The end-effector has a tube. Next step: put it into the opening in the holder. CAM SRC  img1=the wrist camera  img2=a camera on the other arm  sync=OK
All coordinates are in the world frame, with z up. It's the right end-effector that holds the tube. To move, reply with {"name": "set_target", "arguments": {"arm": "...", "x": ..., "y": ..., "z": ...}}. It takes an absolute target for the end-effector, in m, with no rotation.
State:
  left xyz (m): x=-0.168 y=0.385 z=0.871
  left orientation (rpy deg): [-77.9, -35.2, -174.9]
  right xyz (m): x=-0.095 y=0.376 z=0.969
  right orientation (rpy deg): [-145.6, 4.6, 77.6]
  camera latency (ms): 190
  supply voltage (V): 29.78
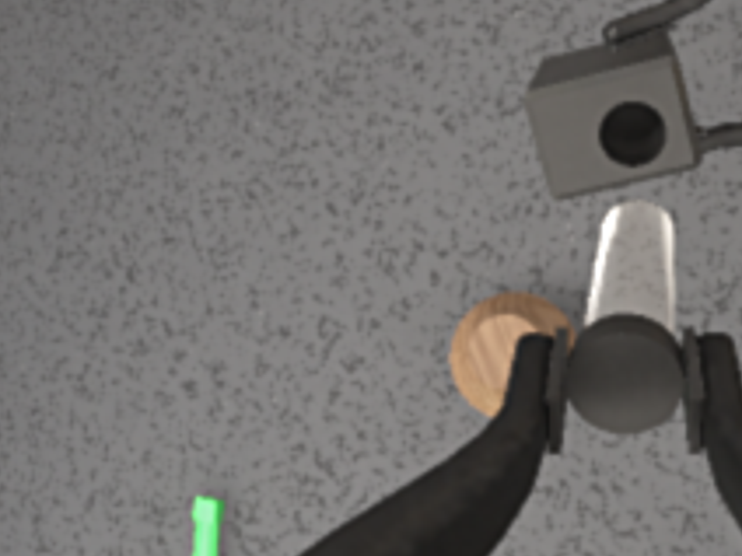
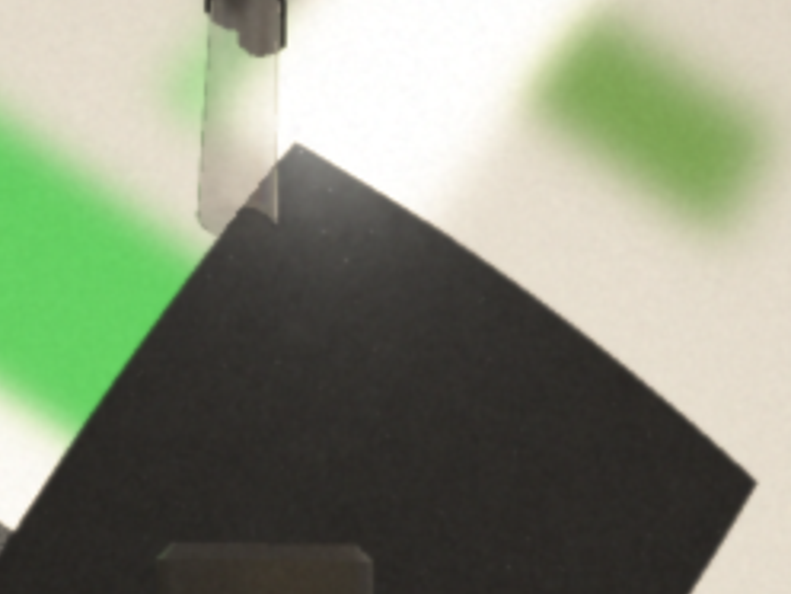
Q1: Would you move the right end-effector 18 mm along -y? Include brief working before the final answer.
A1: Now at x=-0.095 y=0.376 z=0.969
Move by x=0.000 y=-0.018 z=0.000
x: -0.095 + 0.000 = -0.095
y: 0.376 - 0.018 = 0.358
z: 0.969 + 0.000 = 0.969
Answer: {"name": "set_target", "arguments": {"arm": "right", "x": -0.095, "y": 0.358, "z": 0.969}}
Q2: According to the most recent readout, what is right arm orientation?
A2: [-145.6, 4.6, 77.6]
